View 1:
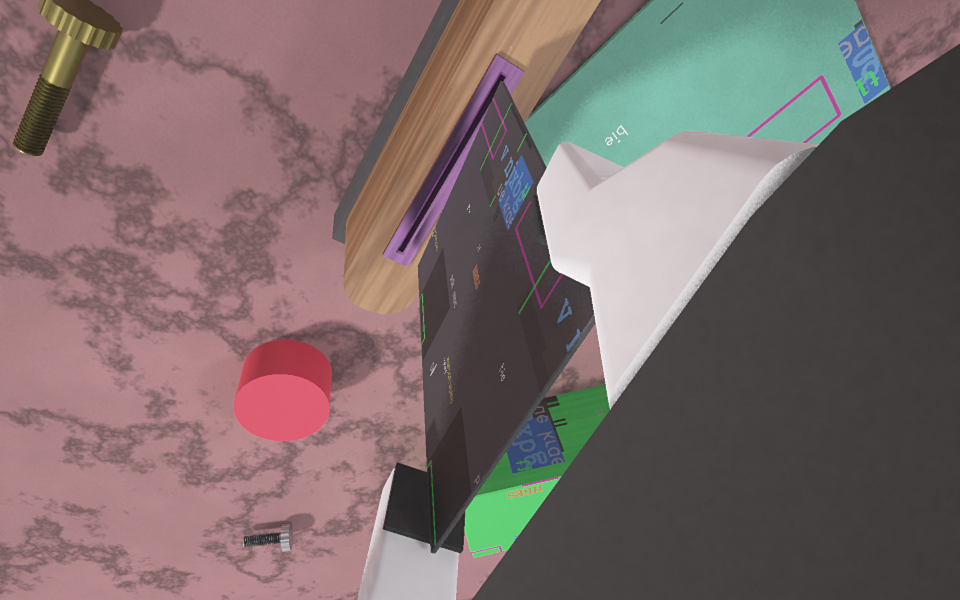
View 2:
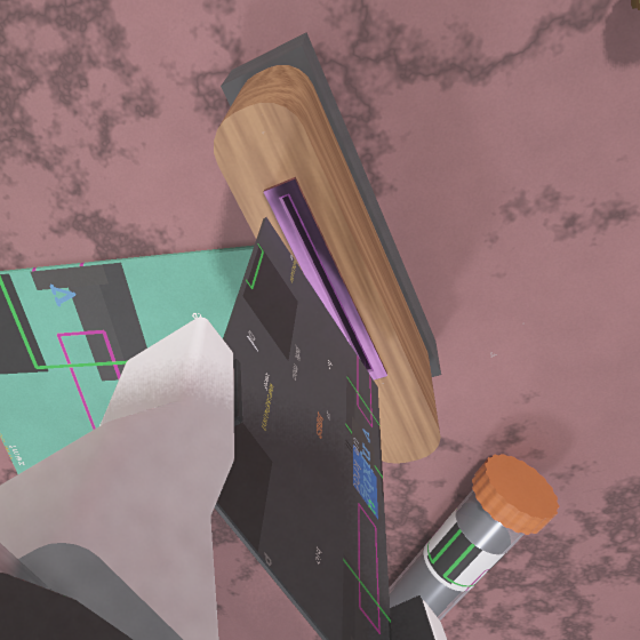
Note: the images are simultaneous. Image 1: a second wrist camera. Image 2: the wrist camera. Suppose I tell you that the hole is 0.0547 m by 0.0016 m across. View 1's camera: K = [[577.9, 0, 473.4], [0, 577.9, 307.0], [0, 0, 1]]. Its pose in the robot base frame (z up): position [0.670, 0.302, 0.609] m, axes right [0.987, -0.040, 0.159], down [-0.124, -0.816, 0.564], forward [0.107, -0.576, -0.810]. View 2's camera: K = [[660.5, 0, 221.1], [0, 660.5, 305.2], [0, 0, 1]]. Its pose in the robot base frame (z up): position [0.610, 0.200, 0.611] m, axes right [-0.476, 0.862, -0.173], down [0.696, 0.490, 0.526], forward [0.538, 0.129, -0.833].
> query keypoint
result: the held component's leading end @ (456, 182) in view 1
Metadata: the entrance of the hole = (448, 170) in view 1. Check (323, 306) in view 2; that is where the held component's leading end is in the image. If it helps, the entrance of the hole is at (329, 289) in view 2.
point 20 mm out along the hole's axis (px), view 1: (458, 202)
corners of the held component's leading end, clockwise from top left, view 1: (498, 86), (501, 87), (422, 262), (419, 261)
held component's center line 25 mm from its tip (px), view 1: (465, 230)
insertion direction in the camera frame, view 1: [-0.16, -0.56, 0.81]
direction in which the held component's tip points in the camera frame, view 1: [-0.10, -0.60, 0.80]
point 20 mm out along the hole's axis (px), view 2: (326, 334)
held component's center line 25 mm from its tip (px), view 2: (318, 361)
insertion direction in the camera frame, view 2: [0.17, -0.53, 0.83]
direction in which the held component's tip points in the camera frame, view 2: [0.17, -0.47, 0.87]
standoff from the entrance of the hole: 7 mm
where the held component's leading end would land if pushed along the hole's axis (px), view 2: (324, 292)
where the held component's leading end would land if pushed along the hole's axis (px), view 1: (453, 172)

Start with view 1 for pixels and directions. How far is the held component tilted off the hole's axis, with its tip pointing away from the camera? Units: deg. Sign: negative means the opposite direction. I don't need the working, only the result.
-1

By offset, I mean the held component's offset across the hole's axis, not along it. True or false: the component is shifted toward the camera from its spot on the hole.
False

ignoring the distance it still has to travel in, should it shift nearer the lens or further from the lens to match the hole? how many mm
nearer the lens, 1 mm

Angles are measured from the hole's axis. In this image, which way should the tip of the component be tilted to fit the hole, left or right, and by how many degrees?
Left, 4 degrees

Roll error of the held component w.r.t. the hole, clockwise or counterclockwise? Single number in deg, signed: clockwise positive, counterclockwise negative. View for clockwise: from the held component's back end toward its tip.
-8

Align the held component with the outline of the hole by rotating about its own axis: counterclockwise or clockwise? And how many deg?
8 degrees clockwise

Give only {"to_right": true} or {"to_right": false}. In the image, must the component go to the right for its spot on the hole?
{"to_right": false}

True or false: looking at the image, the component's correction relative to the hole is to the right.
False
